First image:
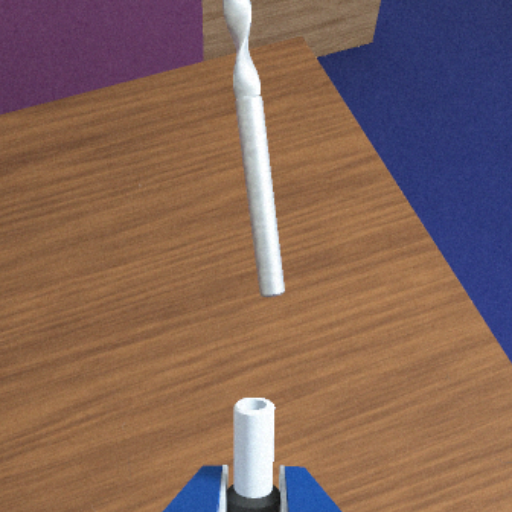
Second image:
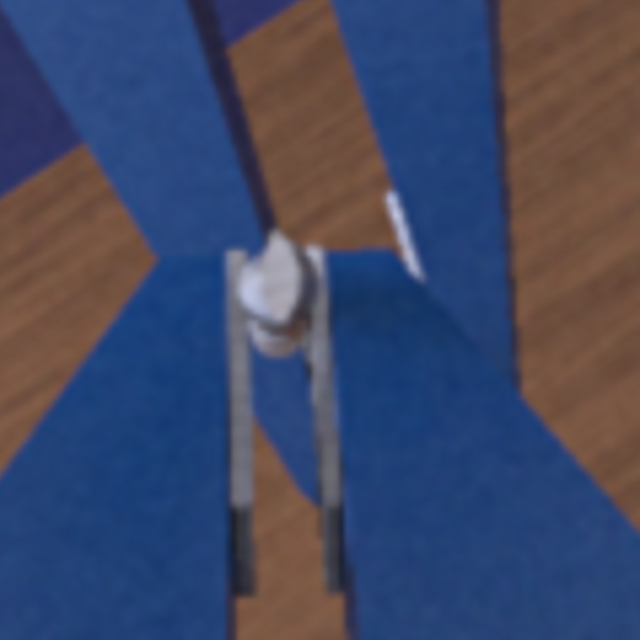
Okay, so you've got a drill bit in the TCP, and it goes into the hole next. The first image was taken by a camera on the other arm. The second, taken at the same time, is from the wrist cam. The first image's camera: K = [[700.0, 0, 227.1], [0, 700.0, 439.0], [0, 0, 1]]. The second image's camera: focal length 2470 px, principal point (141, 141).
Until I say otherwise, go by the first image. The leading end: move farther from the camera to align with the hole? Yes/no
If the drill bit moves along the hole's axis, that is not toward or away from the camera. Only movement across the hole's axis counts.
Yes
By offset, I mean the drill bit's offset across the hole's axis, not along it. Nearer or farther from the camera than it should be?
nearer
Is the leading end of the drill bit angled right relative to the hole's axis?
Yes
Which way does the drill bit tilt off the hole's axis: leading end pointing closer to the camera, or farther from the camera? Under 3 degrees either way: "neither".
Closer
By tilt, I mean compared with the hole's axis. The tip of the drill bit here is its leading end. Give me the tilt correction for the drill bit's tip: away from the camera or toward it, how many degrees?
Away from the camera, 7.1°
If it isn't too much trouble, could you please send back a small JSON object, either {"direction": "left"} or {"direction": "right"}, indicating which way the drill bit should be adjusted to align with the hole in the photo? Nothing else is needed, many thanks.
{"direction": "left"}
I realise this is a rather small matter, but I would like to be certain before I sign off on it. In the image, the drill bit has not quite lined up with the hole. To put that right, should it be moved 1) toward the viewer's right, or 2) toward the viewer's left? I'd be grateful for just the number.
2
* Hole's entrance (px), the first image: (254, 404)
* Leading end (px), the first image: (272, 295)
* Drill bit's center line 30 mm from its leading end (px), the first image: (246, 81)
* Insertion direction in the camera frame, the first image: [0.00, 0.89, 0.46]
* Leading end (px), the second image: (278, 330)
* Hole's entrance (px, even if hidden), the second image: (362, 377)
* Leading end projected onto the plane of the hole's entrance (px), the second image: (322, 358)
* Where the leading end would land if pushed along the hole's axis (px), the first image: (269, 410)
